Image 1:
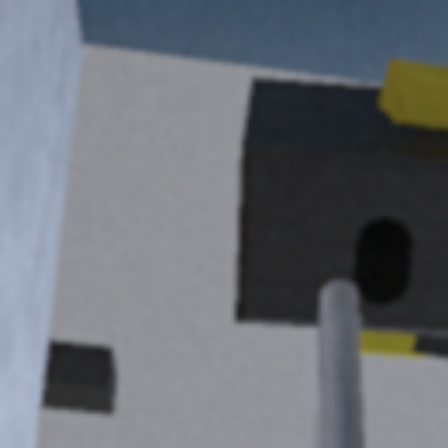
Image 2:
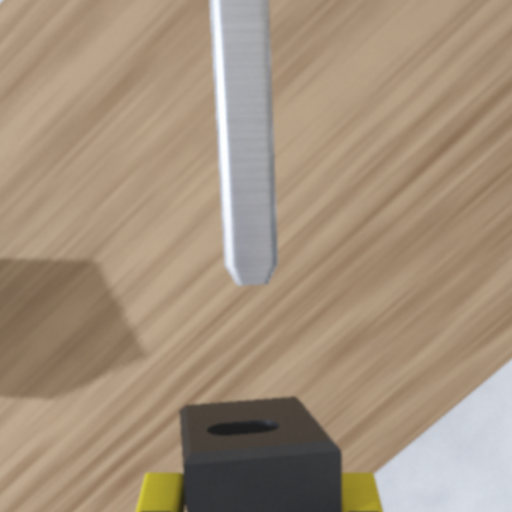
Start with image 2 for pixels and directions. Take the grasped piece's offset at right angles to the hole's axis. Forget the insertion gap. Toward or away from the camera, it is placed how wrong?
Too far away from the camera
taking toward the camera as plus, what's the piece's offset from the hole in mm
-7.9 mm
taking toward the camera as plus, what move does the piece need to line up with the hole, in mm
+7.9 mm
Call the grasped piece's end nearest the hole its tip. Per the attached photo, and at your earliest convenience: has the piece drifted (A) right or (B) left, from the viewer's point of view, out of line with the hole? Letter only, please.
A
